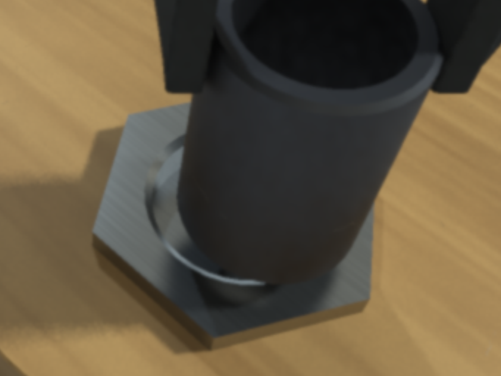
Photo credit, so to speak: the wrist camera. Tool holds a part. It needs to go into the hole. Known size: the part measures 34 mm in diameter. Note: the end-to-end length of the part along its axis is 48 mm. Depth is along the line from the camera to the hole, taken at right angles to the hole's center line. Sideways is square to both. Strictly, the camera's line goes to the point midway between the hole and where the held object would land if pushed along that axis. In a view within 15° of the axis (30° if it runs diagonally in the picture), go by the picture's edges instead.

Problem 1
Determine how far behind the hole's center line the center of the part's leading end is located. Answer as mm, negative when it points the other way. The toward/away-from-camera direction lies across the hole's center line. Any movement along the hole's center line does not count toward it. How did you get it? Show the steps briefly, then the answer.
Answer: Leading end at (266, 202), hole at (238, 198)
Gap along the axis ≈ 7.8 mm
Pushed straight in, it lands at (259, 224)
Its miss has a component of 18.2 px toward the viewer
Scale that way ≈ 4.18 px/mm
Offset = 18.2 / 4.18 = 4.4 mm
=> -4.4

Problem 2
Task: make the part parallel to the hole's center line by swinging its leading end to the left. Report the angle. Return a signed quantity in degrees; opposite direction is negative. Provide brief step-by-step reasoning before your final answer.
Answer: Leading end at (266, 202)
30 mm back along its center line: (298, 100)
If it were straight, that would be at (298, 100)
The difference has a component of 0.0 px to the left
At about 6.4 px/mm, that's 0.0 / 6.4 = 0.0 mm
Its rear end leans asin(0.0 / 30) = 0° that way
=> 0
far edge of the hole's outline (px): (257, 134)
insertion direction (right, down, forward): [0.00, 0.66, 0.75]
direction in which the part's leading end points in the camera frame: [0.00, 0.66, 0.75]
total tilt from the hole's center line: 0°
